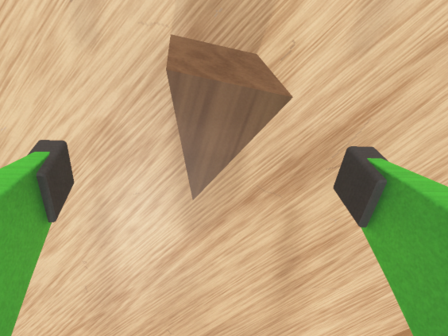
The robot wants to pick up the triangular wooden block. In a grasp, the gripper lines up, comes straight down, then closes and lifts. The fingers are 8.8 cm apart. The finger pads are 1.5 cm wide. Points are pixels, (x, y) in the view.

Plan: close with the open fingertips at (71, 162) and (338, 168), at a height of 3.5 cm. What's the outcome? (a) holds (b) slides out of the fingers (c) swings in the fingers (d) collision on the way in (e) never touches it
a
